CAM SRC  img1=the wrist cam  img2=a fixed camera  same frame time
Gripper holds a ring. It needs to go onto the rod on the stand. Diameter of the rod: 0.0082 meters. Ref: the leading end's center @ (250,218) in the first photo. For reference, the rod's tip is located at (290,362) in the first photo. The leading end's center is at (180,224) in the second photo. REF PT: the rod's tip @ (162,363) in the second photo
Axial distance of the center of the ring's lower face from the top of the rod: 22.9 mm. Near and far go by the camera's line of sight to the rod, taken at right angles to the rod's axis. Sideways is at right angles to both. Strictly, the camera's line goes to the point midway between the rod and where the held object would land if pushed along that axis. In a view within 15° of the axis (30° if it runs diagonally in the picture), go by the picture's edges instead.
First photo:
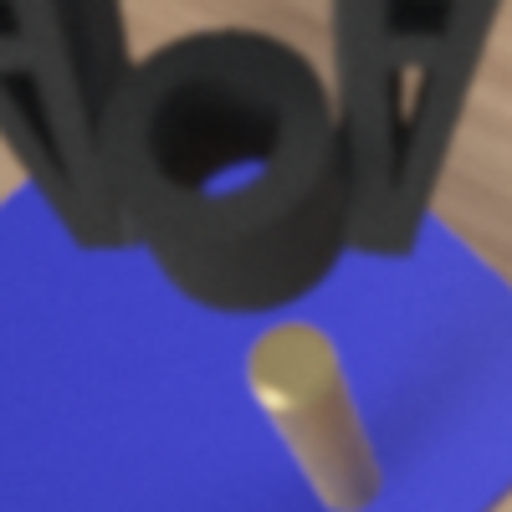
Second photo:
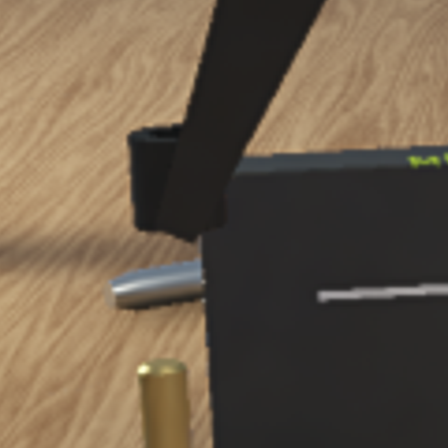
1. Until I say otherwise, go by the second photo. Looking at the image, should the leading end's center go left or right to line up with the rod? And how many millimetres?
left, 4.5 mm
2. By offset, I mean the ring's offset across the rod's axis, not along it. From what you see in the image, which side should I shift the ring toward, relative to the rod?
The left
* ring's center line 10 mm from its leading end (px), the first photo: (226,162)
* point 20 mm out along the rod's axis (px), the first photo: (254,287)
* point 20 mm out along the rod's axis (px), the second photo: (154,243)
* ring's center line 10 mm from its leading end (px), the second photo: (177,163)
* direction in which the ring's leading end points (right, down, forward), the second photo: [0.04, 0.94, 0.34]
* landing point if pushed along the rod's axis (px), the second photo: (189,361)
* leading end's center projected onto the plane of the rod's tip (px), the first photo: (292,315)
